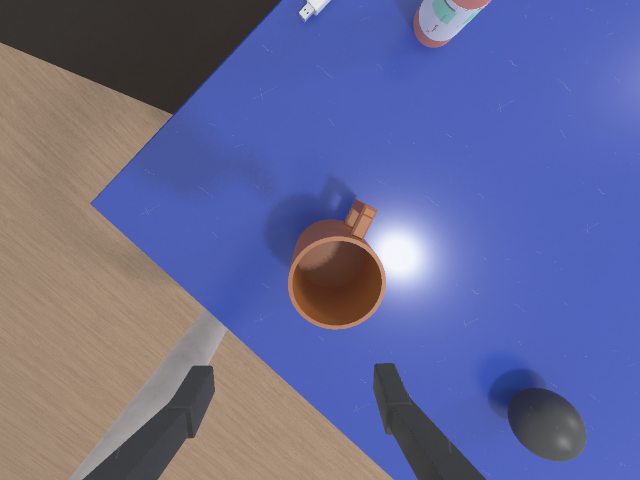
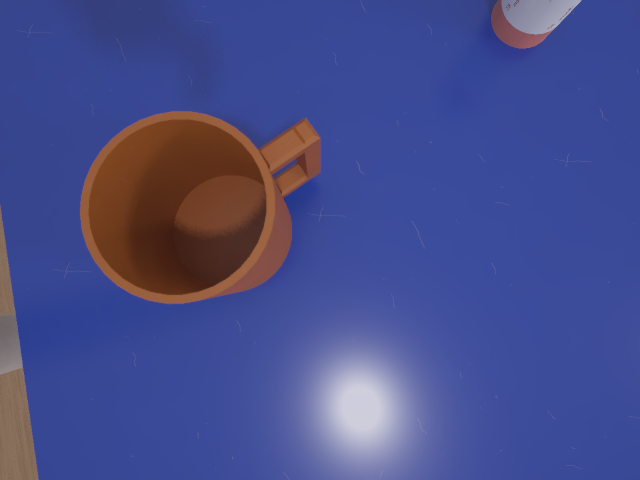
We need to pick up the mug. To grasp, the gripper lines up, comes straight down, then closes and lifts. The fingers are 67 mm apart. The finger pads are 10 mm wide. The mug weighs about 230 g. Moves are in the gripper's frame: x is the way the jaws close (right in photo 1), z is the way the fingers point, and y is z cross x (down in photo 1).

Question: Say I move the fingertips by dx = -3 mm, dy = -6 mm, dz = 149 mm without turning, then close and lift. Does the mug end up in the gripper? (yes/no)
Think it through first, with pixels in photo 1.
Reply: Open fingertips: [263, 262] and [337, 261]
Their height above the table: 63 mm
Way in: clear.
The fingers overlap it by 28 mm from their tips.
Width at the pads: 7 mm
Once gripped, the pads press on it about 5° from head-on.
Weight: about 230 g
Center of mass: [335, 260], 40 mm horizontally from the middle of where it's gripped
The pads can hold that.
Answer: yes
